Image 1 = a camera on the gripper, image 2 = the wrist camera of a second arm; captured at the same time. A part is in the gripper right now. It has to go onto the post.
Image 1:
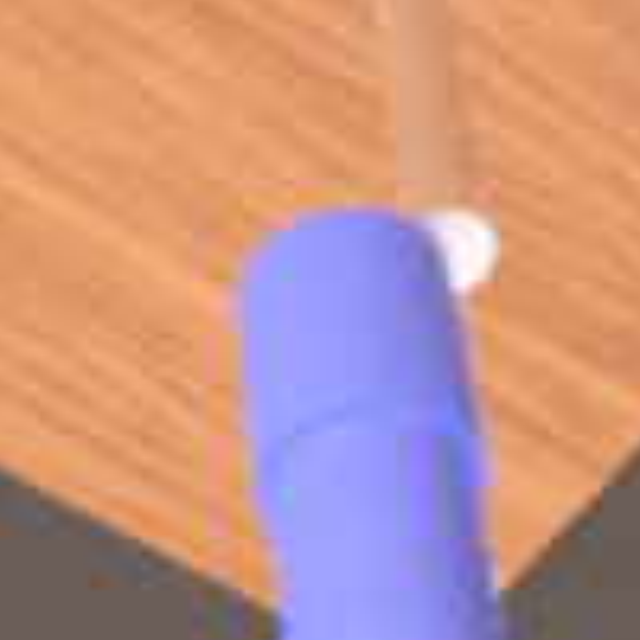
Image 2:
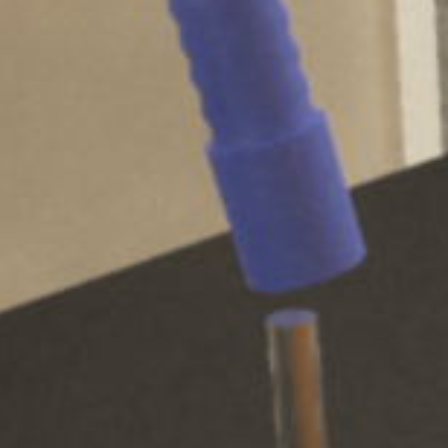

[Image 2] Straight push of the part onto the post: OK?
Not yet. Tilt the part's tail end 12° right, pivoting on its leading end. Shift the part 0.3 cm left and 0.7 cm towards the camera. Then slide it straight on.
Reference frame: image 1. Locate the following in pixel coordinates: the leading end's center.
(343, 294)
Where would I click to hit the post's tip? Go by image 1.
(450, 252)
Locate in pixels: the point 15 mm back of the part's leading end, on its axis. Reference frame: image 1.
(365, 447)
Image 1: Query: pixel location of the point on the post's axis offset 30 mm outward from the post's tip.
(485, 499)
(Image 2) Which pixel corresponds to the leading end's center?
(307, 269)
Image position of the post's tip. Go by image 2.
(291, 317)
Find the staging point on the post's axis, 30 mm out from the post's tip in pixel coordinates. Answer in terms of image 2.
(270, 80)
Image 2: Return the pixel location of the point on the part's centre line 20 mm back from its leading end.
(261, 120)
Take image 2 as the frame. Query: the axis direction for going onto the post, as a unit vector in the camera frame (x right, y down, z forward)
[0.04, 0.90, 0.44]
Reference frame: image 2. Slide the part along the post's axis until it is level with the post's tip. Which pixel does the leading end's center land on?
(309, 297)
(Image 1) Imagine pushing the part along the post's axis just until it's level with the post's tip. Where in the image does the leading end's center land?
(341, 267)
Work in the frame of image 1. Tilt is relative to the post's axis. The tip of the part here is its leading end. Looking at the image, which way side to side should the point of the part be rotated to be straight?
Right
